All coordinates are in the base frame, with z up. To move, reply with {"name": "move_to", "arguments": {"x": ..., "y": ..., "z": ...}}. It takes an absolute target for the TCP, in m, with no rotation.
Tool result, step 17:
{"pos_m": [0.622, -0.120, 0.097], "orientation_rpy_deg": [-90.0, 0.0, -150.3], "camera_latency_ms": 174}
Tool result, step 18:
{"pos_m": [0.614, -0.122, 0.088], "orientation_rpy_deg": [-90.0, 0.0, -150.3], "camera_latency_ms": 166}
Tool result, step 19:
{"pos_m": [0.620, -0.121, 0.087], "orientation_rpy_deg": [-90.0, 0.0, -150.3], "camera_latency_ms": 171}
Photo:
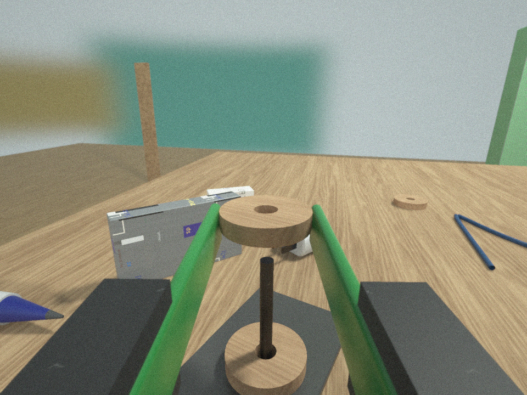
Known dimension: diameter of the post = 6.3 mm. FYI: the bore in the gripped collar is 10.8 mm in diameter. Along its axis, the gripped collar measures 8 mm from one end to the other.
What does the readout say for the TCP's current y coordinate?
-0.121 m

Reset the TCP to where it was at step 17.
{"name": "move_to", "arguments": {"x": 0.622, "y": -0.120, "z": 0.097}}

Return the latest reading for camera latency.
171 ms
